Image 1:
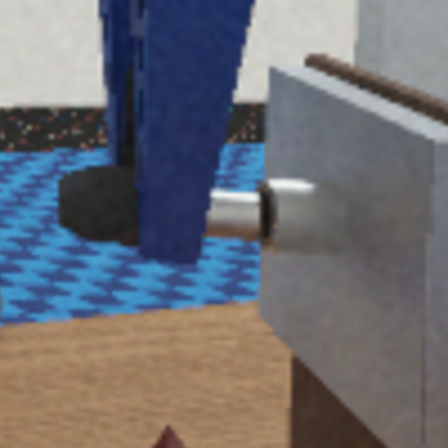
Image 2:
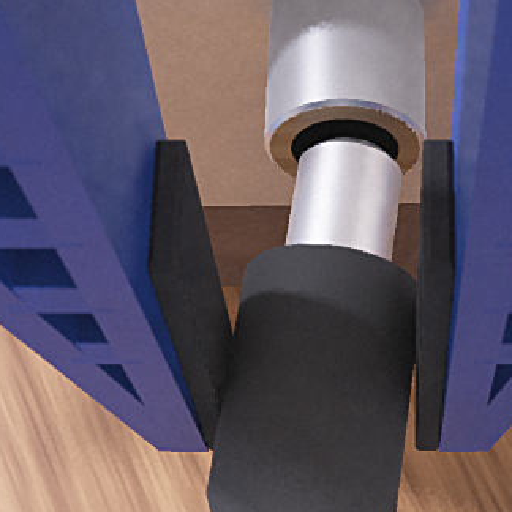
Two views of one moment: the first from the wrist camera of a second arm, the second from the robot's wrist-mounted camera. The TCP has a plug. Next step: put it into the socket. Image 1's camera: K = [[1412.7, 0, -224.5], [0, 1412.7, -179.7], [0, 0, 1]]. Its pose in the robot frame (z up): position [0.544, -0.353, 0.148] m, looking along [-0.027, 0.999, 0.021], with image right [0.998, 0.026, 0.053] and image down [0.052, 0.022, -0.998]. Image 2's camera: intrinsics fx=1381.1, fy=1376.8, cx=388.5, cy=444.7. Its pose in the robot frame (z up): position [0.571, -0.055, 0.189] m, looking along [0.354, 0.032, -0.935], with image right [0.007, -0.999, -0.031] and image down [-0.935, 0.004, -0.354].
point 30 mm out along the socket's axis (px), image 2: [341, 443]
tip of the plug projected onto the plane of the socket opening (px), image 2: [352, 152]

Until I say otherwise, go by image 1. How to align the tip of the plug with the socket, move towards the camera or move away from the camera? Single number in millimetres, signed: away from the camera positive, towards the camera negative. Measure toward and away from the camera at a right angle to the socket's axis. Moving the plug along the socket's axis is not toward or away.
0
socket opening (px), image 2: [345, 149]

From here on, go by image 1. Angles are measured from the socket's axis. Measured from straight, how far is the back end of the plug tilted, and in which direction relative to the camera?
6°, away from the camera

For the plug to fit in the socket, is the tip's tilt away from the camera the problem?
No
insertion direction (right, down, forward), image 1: [1.00, 0.05, -0.02]
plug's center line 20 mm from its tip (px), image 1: [165, 209]
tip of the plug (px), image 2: [352, 157]
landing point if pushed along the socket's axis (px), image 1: [264, 218]
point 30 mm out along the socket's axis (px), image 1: [122, 206]

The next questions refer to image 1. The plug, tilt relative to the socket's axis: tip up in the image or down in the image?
down
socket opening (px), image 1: [263, 214]

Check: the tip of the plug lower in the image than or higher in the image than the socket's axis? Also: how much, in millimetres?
1 mm lower

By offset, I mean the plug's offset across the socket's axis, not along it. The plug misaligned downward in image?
Yes
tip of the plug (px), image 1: [261, 218]

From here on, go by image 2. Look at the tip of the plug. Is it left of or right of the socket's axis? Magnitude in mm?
1 mm right

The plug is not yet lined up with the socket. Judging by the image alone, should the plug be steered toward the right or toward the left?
Toward the left
